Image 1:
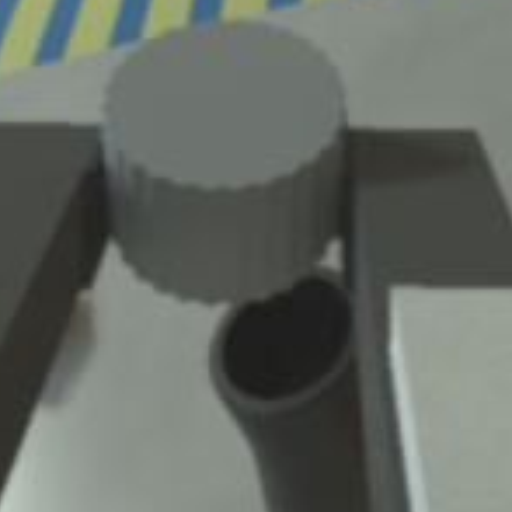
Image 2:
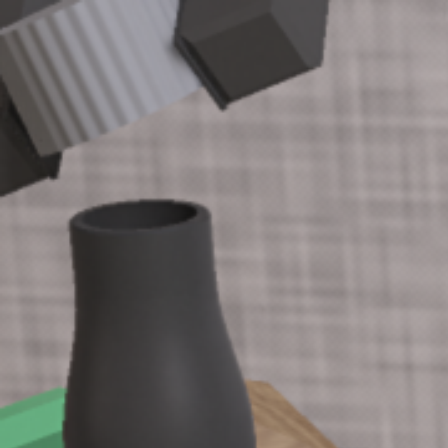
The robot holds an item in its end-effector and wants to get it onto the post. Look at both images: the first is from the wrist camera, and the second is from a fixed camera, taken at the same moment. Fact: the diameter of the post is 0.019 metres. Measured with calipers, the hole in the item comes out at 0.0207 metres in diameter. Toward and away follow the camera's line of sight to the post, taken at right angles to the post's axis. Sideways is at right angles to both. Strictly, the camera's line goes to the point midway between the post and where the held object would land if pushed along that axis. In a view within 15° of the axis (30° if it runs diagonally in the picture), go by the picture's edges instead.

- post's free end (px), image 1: [286, 334]
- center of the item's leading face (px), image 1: [226, 209]
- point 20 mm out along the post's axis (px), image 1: [218, 215]
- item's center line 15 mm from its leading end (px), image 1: [225, 107]
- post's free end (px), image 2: [139, 215]
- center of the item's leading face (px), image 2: [127, 115]
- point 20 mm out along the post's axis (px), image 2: [126, 68]
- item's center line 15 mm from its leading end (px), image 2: [77, 10]
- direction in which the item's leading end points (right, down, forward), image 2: [0.39, 0.88, 0.27]
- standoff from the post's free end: 1.49 cm
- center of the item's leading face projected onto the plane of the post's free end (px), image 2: [137, 225]
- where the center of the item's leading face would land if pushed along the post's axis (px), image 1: [274, 295]
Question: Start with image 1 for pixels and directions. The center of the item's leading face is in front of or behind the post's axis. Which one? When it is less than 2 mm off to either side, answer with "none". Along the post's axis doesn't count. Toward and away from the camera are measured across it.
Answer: behind
